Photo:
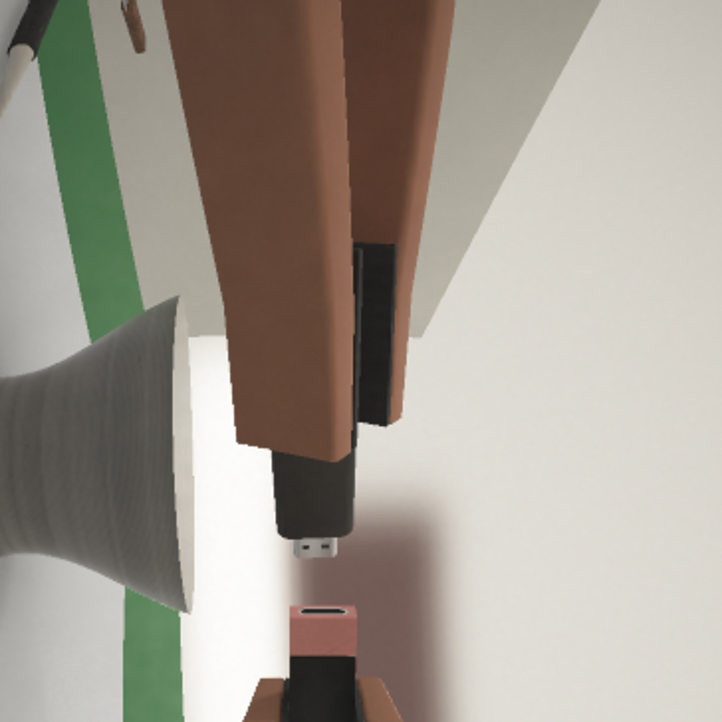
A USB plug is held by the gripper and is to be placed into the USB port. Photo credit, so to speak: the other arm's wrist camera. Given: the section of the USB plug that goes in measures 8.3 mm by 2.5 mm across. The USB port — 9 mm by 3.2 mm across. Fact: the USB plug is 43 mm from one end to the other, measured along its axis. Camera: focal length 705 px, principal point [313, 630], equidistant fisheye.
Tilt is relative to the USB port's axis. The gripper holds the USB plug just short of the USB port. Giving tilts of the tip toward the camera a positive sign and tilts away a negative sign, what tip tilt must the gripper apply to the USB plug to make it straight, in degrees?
+32°
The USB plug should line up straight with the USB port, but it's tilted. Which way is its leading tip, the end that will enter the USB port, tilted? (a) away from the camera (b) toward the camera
a
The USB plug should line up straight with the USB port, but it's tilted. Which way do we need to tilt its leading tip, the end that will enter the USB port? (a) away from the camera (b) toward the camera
b
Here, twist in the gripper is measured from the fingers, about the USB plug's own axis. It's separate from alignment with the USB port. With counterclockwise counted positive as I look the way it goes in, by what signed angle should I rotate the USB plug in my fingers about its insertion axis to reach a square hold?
-32°
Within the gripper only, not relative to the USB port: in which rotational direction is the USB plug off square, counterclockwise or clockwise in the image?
Counterclockwise
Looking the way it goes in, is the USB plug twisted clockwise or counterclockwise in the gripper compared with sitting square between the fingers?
It's twisted counterclockwise in the gripper.
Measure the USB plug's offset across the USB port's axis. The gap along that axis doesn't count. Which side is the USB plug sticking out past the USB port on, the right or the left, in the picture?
left
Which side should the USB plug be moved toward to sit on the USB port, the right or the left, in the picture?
right
